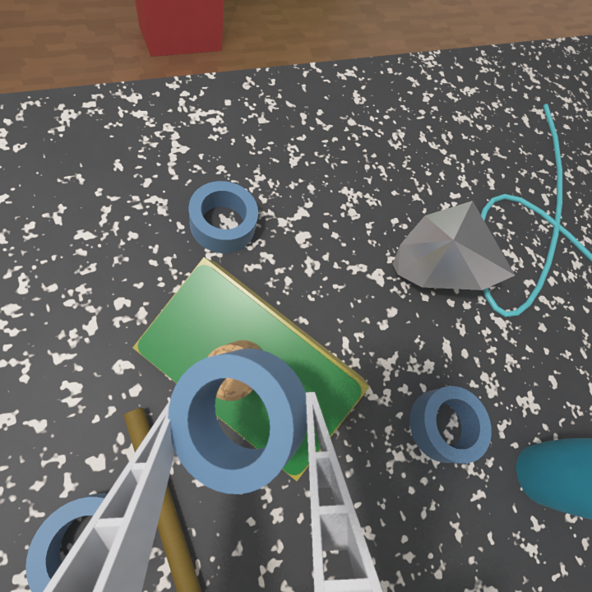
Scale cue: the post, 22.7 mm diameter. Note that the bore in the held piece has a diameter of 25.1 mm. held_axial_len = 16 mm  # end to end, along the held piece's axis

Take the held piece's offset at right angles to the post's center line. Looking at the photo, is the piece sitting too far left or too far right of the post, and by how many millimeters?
Too far right, 13.5 mm

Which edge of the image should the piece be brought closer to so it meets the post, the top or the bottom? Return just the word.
top

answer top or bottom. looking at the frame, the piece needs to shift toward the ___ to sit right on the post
top

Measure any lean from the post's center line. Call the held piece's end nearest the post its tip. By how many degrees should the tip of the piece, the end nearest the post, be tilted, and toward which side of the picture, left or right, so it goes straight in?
15° to the left
